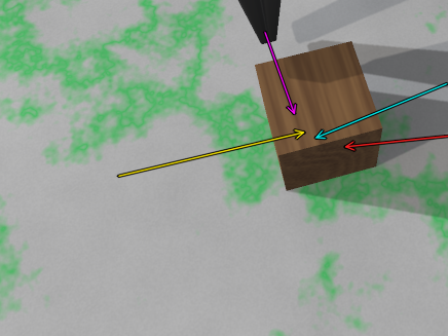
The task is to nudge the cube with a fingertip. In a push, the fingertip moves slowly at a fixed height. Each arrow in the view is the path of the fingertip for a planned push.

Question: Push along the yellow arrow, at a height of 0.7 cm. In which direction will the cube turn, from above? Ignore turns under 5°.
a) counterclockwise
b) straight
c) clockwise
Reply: b
